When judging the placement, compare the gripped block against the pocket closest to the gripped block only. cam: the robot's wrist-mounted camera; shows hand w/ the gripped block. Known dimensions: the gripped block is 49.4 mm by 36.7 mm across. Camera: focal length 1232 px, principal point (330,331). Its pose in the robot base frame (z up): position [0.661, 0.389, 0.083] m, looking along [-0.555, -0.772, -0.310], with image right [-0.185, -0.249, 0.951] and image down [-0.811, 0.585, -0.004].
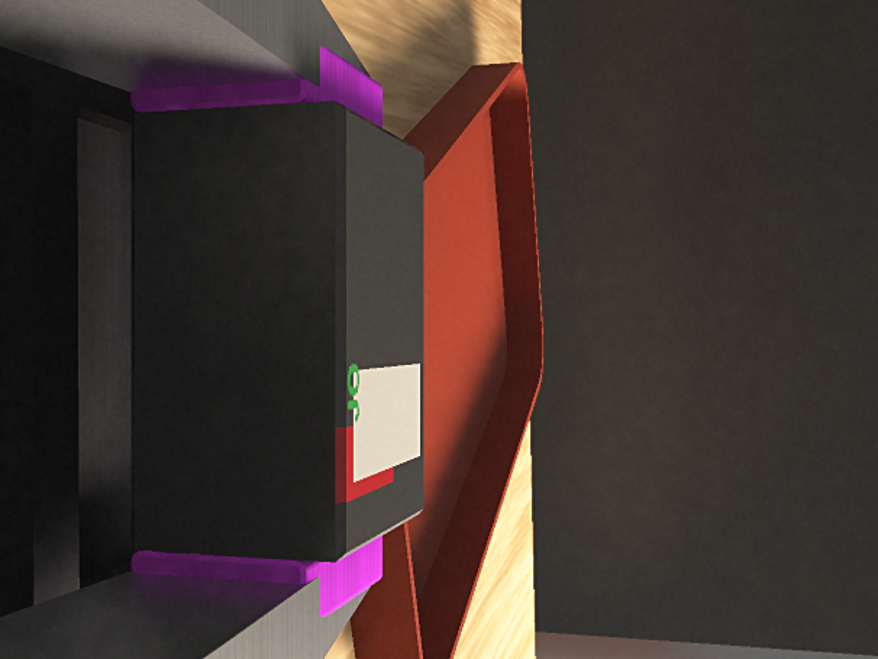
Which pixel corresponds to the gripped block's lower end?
(194,331)
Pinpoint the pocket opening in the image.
(161,348)
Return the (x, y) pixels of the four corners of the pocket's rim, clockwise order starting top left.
(77,105), (225,156), (227,536), (79,596)
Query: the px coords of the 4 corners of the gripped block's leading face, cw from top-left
(131,122), (246,162), (246,500), (131,540)
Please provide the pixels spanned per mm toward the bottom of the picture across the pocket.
7.8
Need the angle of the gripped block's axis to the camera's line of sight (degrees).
66
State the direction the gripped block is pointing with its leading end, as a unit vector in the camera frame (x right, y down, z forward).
[-0.95, 0.00, 0.31]
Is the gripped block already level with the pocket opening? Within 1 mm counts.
No
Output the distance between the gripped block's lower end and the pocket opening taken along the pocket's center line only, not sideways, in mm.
4.8
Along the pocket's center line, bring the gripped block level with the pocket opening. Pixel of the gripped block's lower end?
(160,331)
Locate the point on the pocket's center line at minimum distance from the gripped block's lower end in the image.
(195,348)
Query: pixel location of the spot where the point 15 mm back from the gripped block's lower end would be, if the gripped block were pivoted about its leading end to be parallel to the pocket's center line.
(306,331)
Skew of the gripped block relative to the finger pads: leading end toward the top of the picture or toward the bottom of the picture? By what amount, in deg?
0 degrees
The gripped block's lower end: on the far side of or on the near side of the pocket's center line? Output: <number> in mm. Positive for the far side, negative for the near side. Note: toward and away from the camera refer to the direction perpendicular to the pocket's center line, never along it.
-0.2
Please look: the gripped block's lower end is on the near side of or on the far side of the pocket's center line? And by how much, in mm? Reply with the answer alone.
0.2 mm to the near side
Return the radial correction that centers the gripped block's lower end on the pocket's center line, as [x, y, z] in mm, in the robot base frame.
[-1.9, 1.1, 0.0]
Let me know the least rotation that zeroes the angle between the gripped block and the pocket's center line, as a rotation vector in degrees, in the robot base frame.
[0, 0, 0]
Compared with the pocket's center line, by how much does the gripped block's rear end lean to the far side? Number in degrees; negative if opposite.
0
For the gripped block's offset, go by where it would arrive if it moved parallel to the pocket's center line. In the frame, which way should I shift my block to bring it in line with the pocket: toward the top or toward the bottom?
bottom
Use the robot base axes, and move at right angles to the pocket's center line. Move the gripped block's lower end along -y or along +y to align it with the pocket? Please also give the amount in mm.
1.1 mm +y
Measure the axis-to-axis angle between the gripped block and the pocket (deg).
0
